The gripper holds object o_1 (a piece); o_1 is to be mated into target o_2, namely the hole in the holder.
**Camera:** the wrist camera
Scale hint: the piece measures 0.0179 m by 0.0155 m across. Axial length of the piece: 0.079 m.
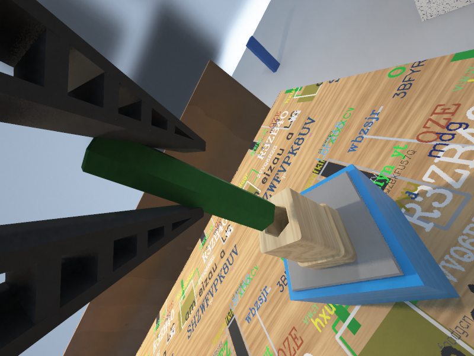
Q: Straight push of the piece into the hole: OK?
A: Not yet. Twist the piece 17° counterclockwise, as seen from its rear end. Then push it straight in.
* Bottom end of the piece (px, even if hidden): (265, 215)
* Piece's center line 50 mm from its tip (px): (178, 180)
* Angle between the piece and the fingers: 36°
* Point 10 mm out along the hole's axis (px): (262, 214)
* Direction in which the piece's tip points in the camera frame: [0.79, 0.39, 0.47]
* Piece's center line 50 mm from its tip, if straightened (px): (178, 180)
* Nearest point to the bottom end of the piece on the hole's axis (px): (264, 215)
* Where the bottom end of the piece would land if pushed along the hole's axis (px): (275, 219)
